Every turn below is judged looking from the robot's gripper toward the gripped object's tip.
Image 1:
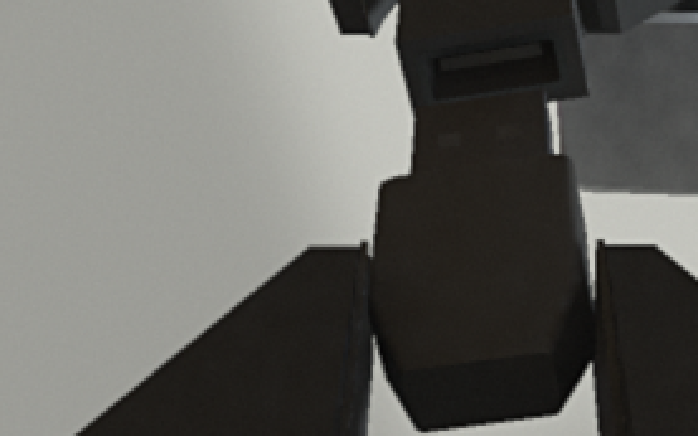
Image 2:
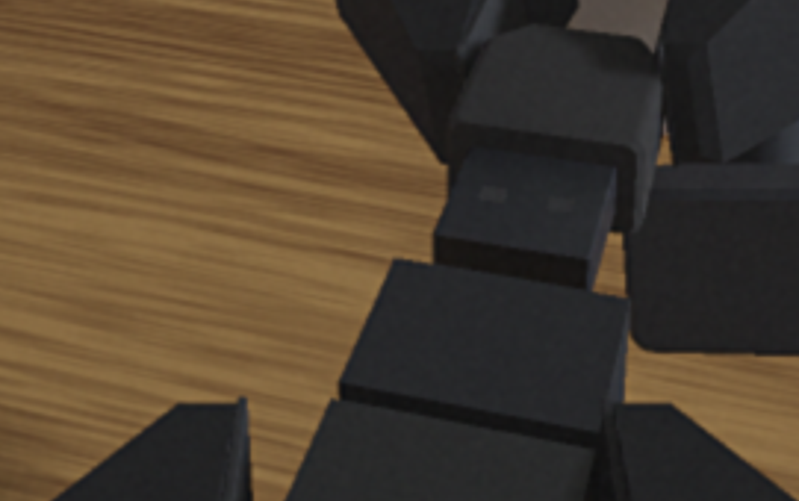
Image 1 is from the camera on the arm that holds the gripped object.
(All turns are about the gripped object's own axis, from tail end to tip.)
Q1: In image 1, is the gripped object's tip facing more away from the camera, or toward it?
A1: away

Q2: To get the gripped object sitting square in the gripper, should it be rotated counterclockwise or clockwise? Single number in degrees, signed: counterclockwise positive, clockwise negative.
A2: -10

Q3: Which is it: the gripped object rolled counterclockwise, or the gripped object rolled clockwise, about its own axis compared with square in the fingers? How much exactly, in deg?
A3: counterclockwise, 10°
